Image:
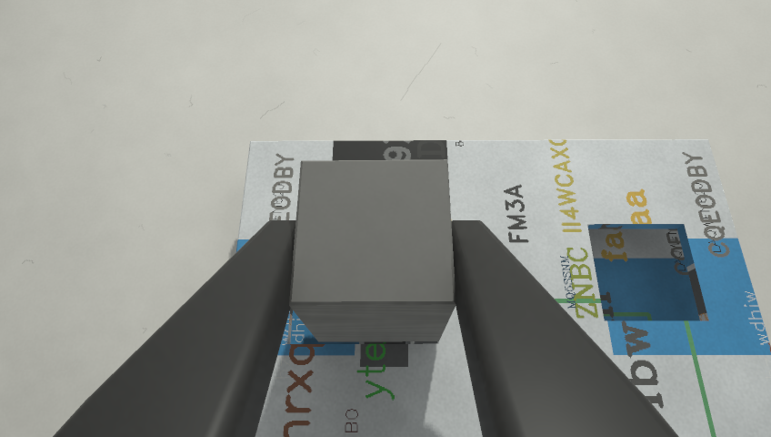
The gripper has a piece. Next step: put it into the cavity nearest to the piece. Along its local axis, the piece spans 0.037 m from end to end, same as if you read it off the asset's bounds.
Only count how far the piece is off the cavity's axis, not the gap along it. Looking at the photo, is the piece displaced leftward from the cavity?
No
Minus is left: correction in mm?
-3.4 mm
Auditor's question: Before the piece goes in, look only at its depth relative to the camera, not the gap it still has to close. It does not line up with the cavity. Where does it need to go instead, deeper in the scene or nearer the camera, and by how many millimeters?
Deeper in the scene, 4.0 mm
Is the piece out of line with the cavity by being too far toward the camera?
Yes
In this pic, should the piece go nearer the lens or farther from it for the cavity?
Farther
